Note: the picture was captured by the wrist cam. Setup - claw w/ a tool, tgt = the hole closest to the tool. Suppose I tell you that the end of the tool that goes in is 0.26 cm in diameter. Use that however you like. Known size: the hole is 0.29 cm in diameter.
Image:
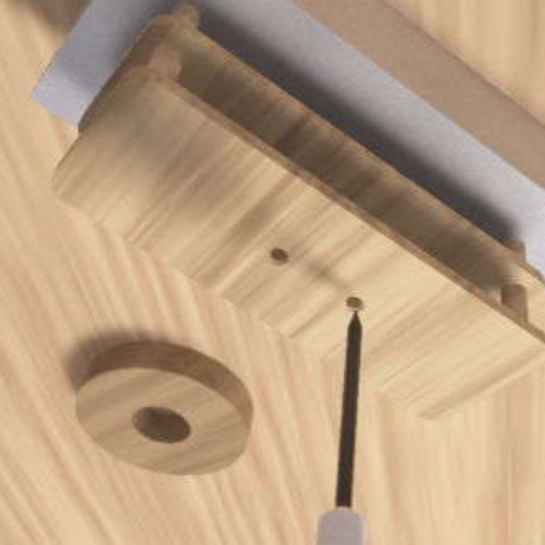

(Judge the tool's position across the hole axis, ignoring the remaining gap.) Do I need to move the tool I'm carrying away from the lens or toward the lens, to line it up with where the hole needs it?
I need to move it away from the lens.
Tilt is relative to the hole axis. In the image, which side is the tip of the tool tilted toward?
Left
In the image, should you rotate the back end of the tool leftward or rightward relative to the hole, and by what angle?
Leftward, 3°
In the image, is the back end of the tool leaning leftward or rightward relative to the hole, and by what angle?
Rightward, 3°
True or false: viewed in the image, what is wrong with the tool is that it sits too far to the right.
True
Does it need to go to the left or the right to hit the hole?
left
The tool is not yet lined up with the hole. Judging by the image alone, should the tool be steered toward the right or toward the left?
Toward the left
